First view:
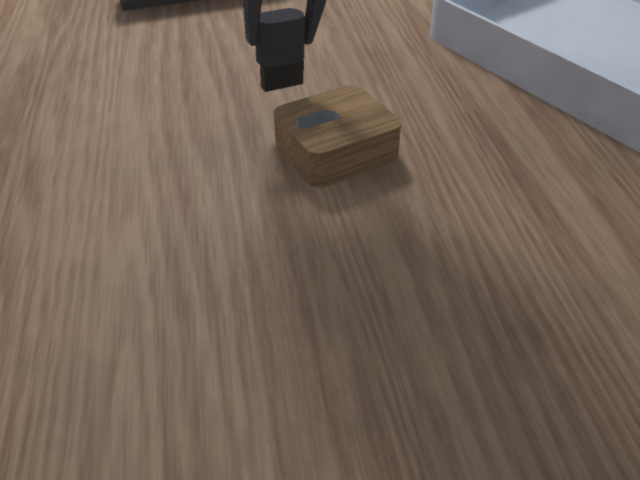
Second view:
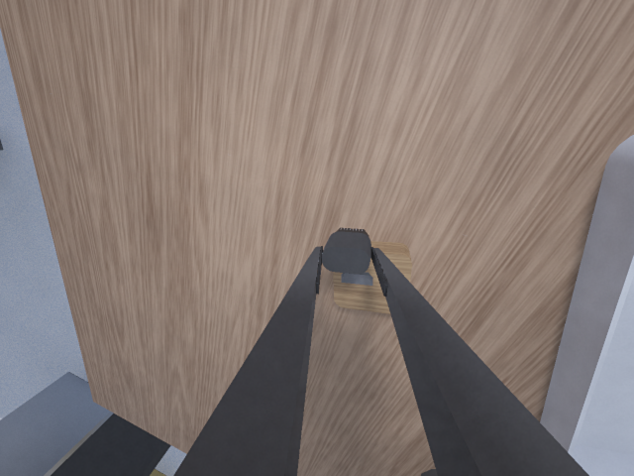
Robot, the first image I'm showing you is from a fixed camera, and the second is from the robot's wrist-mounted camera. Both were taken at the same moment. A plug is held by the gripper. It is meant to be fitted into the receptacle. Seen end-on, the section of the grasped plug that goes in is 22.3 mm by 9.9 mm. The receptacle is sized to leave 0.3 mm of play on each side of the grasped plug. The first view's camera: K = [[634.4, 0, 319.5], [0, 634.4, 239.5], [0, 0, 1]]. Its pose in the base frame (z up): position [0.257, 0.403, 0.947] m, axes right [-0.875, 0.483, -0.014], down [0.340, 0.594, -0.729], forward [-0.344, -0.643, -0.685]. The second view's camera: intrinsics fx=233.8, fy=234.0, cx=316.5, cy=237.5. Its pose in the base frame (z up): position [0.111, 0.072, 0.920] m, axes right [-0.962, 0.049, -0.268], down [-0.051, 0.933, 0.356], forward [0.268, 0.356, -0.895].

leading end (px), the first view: (280, 84)
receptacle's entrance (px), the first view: (316, 118)
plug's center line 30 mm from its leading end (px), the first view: (279, 29)
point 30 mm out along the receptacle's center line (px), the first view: (315, 64)
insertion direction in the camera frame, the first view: [0.01, 0.73, 0.68]
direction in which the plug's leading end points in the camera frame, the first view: [-0.03, 0.75, 0.66]
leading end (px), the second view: (351, 235)
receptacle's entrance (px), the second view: (356, 277)
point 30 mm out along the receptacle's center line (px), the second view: (351, 302)
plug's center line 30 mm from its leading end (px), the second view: (346, 254)
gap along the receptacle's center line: 3.9 mm
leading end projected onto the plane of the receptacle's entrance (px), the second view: (352, 233)
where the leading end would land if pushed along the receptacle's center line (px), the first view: (281, 90)
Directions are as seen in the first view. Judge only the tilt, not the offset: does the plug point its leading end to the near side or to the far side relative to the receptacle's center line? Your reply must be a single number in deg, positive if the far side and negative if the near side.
-1
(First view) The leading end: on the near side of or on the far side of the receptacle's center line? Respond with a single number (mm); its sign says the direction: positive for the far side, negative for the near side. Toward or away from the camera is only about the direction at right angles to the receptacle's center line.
28.8
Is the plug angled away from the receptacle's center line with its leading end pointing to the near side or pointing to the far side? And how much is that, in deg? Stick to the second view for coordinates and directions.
far side, 1 degree
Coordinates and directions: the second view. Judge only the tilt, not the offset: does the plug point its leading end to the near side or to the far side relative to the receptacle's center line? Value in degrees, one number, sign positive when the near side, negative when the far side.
-1
